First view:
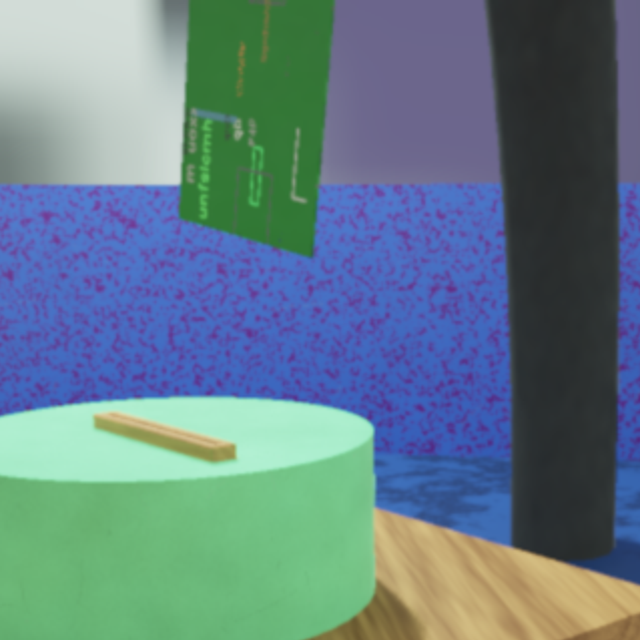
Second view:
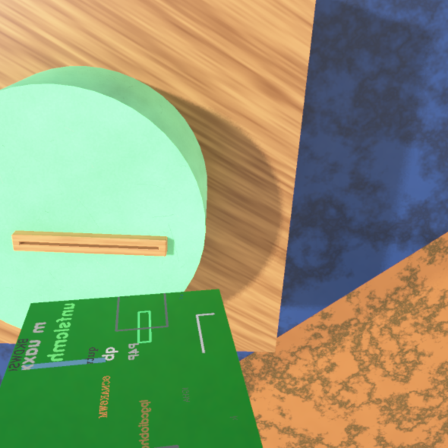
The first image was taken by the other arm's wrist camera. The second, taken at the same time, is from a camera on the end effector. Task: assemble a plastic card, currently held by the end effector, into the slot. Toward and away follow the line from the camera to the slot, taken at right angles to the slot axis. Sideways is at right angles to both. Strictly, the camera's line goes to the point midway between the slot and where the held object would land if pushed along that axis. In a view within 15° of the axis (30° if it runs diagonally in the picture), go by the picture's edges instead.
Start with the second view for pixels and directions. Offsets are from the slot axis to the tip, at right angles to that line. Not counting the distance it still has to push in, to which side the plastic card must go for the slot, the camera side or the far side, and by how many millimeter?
To the far side, 18.9 mm.
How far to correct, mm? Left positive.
18.0 mm
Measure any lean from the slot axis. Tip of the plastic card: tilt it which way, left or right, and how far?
7° to the right
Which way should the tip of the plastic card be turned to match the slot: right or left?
Right
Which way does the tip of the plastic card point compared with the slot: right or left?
Left
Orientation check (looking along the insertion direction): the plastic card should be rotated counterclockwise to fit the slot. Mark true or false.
False
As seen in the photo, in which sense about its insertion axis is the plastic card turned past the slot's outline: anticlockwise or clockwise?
anticlockwise
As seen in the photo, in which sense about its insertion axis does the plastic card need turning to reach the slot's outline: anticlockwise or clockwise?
clockwise
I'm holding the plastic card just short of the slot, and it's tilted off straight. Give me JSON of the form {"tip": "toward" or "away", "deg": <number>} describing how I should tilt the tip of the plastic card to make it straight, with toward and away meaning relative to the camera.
{"tip": "toward", "deg": 4}
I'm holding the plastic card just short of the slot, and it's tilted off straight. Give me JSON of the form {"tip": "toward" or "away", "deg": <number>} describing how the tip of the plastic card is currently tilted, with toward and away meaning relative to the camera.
{"tip": "away", "deg": 4}
